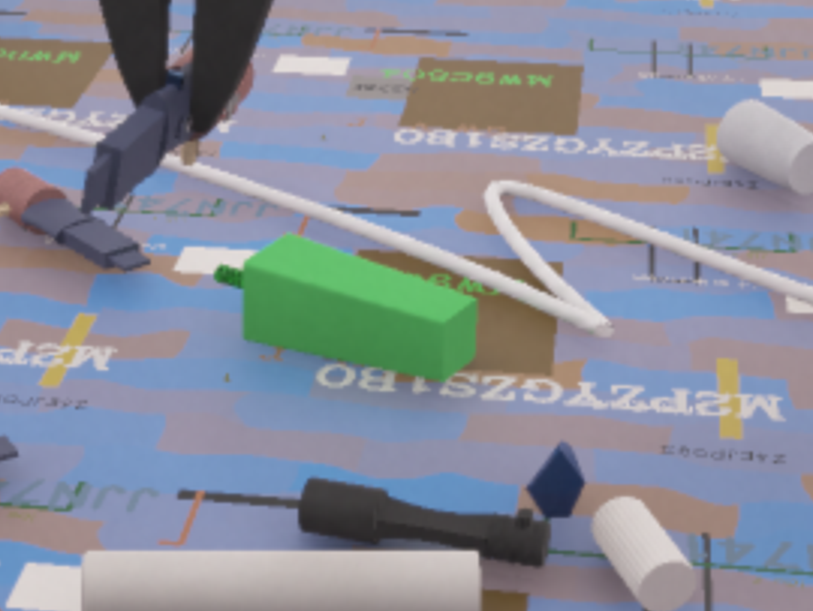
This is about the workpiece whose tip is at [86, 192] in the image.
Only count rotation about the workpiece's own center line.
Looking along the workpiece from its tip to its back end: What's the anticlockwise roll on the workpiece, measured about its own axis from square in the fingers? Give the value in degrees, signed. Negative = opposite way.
-8
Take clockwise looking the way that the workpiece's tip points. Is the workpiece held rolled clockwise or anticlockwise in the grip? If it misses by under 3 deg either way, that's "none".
Anticlockwise
